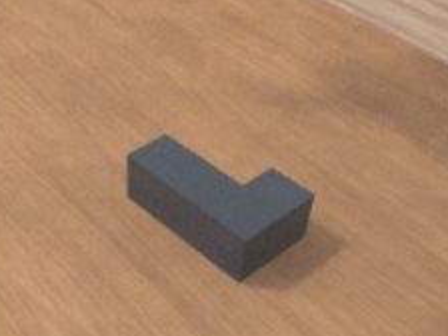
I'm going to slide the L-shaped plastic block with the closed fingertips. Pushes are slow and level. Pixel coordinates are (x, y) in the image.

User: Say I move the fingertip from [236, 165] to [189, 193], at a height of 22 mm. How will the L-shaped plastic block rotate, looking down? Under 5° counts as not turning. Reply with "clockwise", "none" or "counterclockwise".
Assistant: counterclockwise
